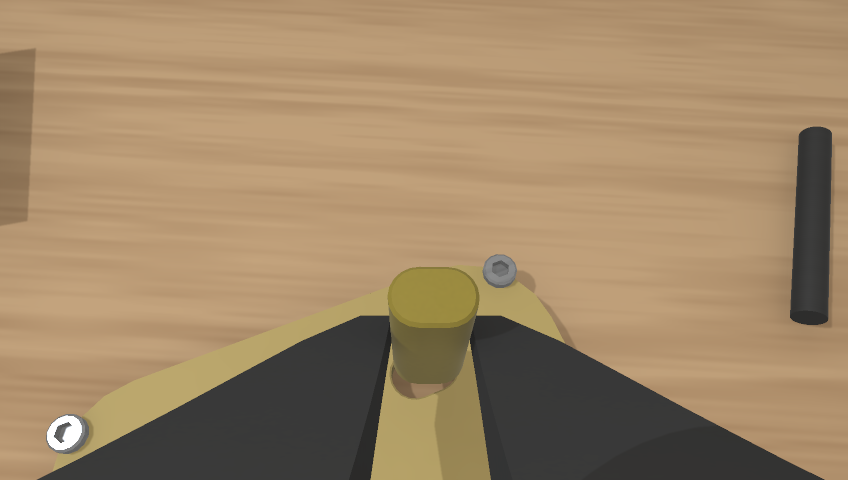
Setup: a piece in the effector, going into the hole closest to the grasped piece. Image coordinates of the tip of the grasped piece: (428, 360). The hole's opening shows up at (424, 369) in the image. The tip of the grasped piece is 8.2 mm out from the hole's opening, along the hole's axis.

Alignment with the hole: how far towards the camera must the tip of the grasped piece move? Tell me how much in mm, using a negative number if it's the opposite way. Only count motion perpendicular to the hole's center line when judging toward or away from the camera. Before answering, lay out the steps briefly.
Tip at (428, 360), hole at (424, 369)
Gap along the axis ≈ 8.2 mm
Pushed straight in, it lands at (427, 372)
Its miss has a component of 2.7 px nearer to the camera
Scale that way ≈ 5.25 px/mm
Offset = 2.7 / 5.25 = 0.5 mm
Answer: -0.5
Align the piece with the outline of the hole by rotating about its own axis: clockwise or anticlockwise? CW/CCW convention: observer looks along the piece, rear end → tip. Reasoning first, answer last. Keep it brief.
Across its tip, its midline runs from (396, 359) to (459, 360)
Matched to the hole, that would run from (398, 371) to (457, 348)
So it's rolled about 22° clockwise
Answer: Anticlockwise
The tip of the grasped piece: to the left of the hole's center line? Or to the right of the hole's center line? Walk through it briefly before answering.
Tip at (428, 360), hole at (424, 369)
Gap along the axis ≈ 8.2 mm
Pushed straight in, it lands at (427, 372)
Its miss has a component of 3.3 px to the right
Scale that way ≈ 5.35 px/mm
Offset = 3.3 / 5.35 = 0.6 mm
Answer: Right
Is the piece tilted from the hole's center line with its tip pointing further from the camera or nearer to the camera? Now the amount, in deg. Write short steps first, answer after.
If it were straight, the piece would be seen about 16° from end-on
It's seen about 15° from end-on
Its rear end leans 16 - 15 = 1° nearer to the camera, so its tip points further from the camera
Answer: Further, 1°
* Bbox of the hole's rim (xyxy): [391, 343, 457, 397]
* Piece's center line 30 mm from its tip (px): (433, 301)
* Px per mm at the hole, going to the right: 5.3
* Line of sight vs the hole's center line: 15°
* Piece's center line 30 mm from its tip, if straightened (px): (430, 297)
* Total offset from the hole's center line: 0.8 mm
